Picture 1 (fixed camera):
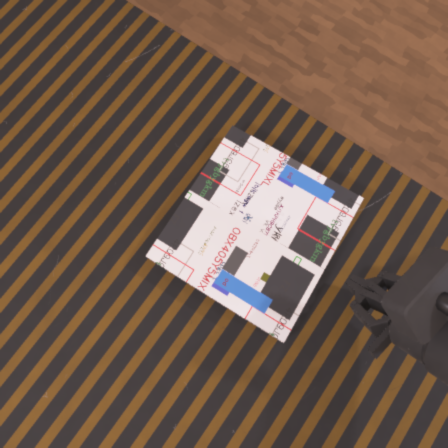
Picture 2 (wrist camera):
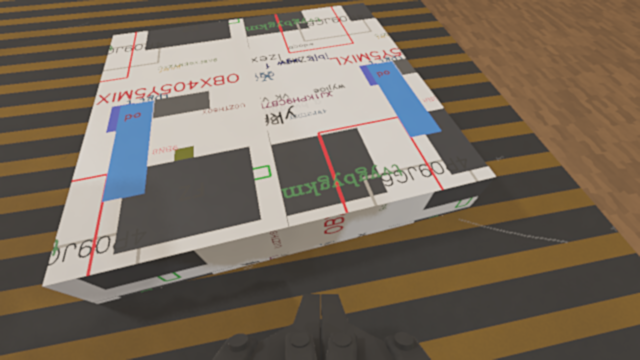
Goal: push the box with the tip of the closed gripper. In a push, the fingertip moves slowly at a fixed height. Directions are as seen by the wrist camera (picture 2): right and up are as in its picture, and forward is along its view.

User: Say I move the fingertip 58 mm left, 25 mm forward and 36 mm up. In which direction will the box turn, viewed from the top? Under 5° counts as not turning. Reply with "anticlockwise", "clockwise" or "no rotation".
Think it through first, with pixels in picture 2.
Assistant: The push goes from (320, 318) to (184, 205).
In picture 2, it goes mostly left.
The center of mass is at (267, 111). Projected to the push's height, it's at (265, 102).
The push's line passes below the center of mass.
Pushing left, below the center of mass, turns it clockwise.
Answer: clockwise
